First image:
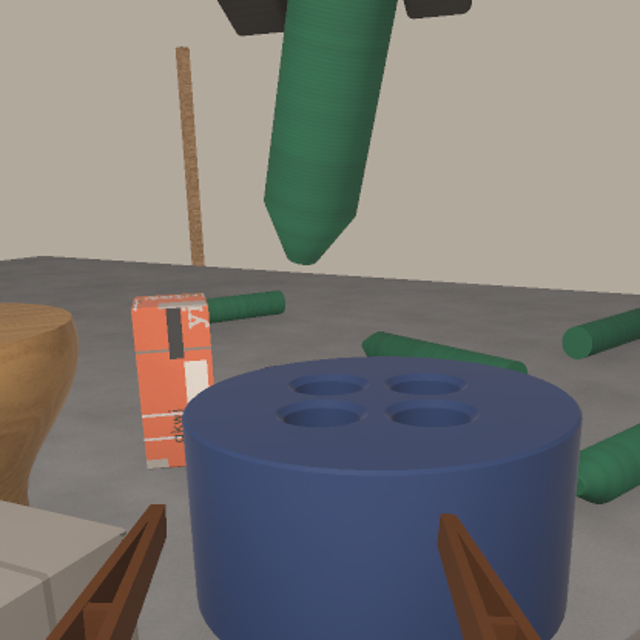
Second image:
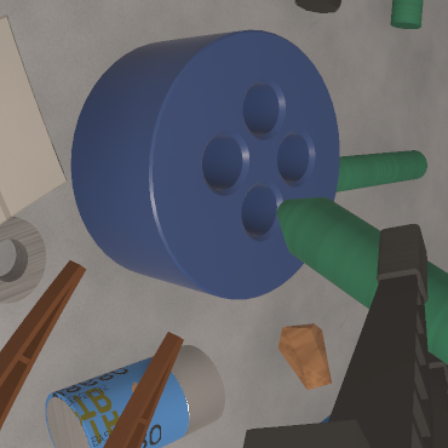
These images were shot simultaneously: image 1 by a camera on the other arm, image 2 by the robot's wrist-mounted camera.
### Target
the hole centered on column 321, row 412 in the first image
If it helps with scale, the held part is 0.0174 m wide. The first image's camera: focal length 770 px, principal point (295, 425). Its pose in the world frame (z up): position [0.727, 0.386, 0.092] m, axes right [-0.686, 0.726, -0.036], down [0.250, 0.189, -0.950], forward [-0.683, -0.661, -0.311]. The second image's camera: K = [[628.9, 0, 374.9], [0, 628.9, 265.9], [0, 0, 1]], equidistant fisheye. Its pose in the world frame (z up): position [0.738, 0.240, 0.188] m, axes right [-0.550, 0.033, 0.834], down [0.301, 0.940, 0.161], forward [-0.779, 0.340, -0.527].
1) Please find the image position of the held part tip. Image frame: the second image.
(284, 209)
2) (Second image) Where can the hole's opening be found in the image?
(226, 162)
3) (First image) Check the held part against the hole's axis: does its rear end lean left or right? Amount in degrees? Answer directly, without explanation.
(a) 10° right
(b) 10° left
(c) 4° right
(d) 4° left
a
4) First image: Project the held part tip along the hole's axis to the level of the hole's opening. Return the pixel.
(307, 435)
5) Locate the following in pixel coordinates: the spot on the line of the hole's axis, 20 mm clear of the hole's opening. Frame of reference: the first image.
(319, 325)
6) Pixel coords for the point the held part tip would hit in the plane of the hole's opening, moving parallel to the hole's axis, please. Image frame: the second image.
(197, 197)
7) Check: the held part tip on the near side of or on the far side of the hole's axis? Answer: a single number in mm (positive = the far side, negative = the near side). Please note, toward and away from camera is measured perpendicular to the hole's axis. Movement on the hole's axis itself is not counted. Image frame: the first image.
-15.4
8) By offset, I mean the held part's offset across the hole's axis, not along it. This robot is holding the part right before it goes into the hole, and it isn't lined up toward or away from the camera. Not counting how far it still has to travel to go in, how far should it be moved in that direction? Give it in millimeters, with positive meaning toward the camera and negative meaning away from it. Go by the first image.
-15.4 mm
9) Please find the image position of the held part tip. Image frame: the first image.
(301, 258)
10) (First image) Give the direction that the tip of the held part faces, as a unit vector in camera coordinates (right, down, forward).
[-0.14, 0.80, 0.58]
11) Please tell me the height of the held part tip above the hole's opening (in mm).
36.1
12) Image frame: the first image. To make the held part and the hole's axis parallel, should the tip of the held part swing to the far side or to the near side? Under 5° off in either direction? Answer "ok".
near side
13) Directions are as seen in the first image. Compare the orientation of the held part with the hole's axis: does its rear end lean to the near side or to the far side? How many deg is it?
18° to the near side
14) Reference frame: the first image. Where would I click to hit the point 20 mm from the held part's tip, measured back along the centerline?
(318, 154)
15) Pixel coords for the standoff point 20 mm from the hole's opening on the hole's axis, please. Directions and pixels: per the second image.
(272, 166)
